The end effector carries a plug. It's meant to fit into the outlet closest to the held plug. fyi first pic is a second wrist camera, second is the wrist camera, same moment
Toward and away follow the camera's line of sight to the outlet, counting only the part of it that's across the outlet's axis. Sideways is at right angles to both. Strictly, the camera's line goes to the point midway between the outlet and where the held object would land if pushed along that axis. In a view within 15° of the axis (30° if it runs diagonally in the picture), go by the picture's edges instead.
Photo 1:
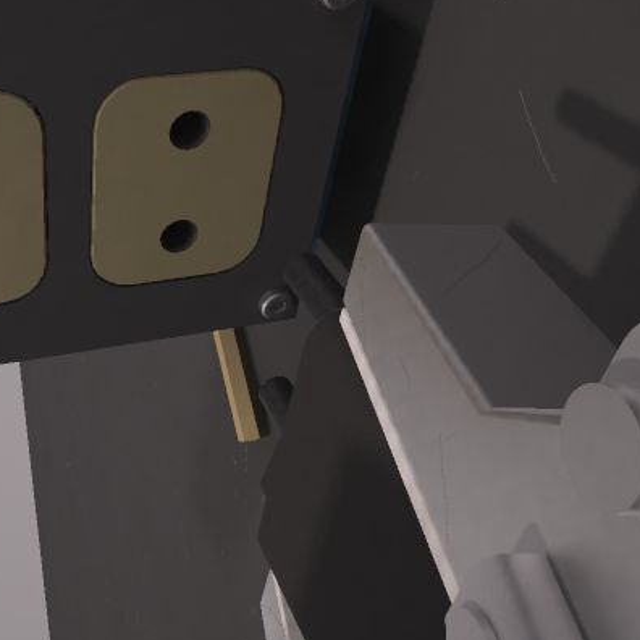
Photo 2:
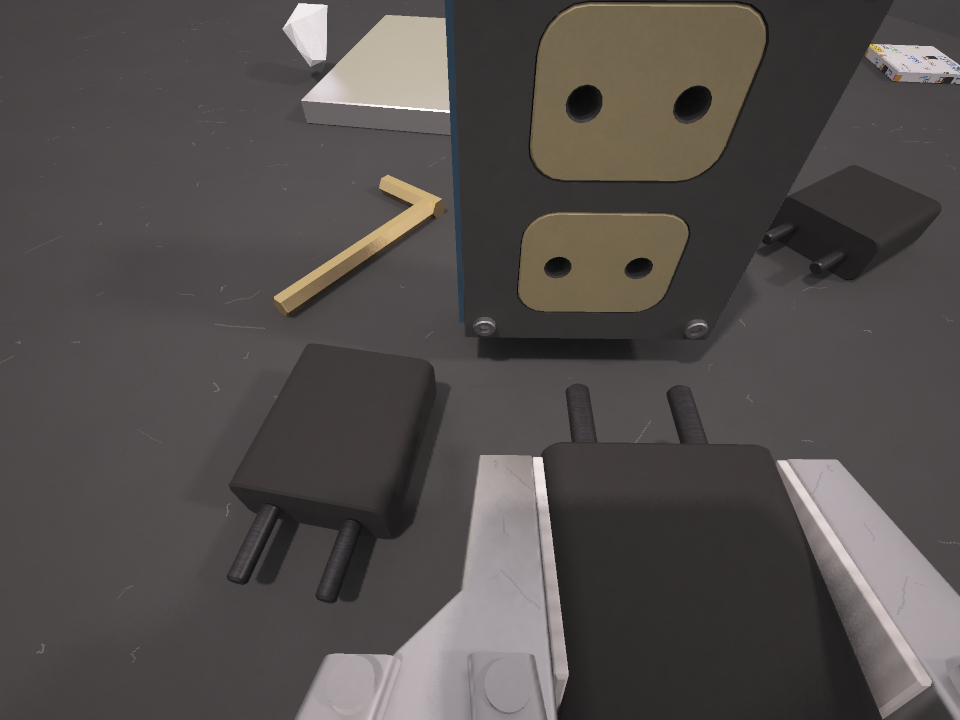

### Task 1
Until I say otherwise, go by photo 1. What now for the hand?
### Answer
It's lined up and straight, so guide it straight in.
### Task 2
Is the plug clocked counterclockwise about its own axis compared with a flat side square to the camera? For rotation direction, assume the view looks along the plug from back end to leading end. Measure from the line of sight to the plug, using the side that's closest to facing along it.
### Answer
no
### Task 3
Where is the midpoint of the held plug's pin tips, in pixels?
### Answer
x=285, y=329
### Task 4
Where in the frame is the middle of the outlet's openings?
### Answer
x=184, y=185
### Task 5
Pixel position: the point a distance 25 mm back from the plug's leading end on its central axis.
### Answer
x=402, y=502
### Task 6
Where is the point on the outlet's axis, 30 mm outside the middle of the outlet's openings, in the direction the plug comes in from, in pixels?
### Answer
x=265, y=306
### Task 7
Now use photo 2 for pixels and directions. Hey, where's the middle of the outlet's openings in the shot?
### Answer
x=598, y=268
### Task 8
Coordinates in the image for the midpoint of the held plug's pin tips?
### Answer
x=627, y=389
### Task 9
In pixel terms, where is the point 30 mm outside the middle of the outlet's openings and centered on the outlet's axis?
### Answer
x=620, y=367
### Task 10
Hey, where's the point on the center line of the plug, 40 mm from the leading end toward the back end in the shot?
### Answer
x=681, y=629
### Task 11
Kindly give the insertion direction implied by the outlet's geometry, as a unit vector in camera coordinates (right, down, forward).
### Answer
[0.01, -0.77, 0.64]
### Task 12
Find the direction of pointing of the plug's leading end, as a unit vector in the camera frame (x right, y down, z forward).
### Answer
[0.02, -0.77, 0.64]
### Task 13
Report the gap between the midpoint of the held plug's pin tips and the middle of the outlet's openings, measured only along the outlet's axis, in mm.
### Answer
35 mm
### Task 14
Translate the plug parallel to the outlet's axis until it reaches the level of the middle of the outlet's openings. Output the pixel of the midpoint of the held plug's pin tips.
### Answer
x=600, y=268
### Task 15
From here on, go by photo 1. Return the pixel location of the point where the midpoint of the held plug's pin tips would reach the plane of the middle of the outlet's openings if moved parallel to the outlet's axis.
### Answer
x=185, y=183
